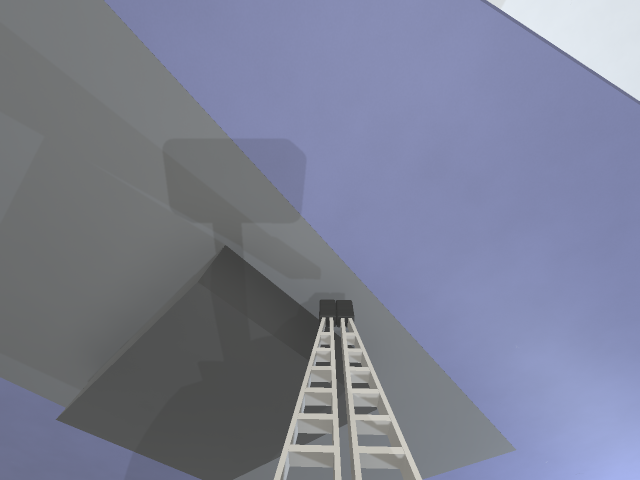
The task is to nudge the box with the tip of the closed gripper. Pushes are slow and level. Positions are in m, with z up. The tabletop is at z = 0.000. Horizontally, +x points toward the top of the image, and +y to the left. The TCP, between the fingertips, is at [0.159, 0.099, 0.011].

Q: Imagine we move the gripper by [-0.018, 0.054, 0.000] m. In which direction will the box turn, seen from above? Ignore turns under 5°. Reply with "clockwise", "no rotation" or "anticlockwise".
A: anticlockwise

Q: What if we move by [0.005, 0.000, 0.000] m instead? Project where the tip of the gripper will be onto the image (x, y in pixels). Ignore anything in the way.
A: [335, 298]

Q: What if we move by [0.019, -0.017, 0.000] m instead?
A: [365, 280]

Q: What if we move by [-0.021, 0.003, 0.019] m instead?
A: [330, 353]

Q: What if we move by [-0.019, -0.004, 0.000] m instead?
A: [341, 327]

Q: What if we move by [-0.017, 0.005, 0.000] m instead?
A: [327, 324]
